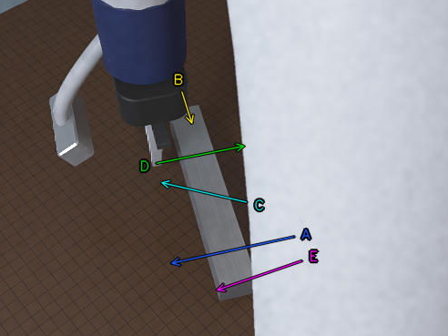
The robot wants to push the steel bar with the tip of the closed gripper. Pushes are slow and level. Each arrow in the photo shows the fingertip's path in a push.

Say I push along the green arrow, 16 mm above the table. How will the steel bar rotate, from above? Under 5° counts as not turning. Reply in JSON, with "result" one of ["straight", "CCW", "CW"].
{"result": "CW"}
